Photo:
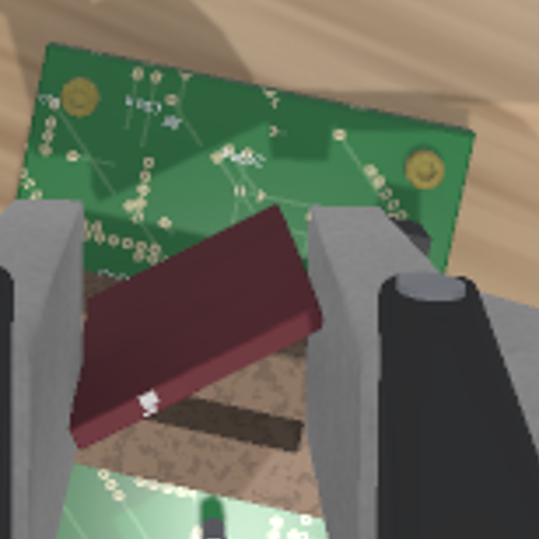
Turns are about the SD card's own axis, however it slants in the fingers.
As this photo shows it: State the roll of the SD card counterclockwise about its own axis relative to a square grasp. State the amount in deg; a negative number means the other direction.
+28
